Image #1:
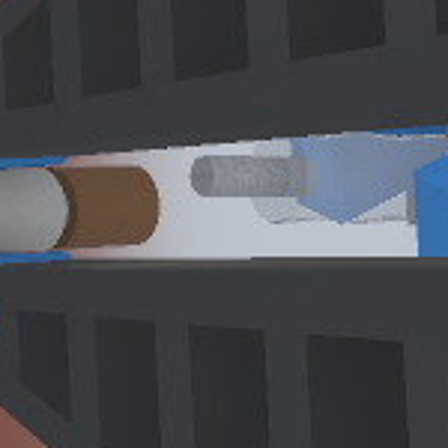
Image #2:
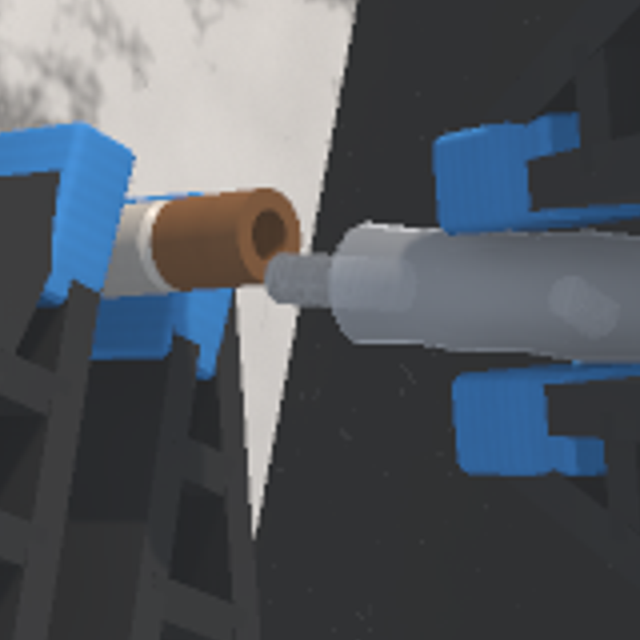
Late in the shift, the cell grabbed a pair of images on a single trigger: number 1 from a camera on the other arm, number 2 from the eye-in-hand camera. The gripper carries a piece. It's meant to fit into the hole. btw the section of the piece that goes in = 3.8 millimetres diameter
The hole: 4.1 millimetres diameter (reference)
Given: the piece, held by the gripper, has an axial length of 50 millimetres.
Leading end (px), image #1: [202, 175]
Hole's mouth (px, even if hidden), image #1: [133, 205]
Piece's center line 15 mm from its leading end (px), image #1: [336, 177]
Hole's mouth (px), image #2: [270, 236]
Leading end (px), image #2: [280, 278]
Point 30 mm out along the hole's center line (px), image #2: [604, 202]
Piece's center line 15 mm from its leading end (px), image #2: [444, 288]
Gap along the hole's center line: 4.2 mm
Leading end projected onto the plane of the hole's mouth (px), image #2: [238, 281]
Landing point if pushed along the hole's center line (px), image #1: [165, 177]
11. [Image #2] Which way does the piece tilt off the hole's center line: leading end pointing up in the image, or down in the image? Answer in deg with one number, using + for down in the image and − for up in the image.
-6.1
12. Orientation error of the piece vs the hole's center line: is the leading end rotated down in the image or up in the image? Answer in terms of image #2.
Up
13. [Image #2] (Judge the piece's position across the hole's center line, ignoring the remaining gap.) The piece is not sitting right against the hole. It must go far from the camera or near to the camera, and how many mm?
Far from the camera, by 4.1 mm.
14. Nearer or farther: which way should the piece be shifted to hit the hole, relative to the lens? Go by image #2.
Farther
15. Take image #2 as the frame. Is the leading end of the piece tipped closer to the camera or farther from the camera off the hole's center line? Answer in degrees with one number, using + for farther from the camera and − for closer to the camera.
-0.1
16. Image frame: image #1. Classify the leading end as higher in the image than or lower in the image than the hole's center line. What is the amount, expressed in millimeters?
2.4 mm higher
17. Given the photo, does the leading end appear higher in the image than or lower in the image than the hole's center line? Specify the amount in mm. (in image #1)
2.4 mm higher
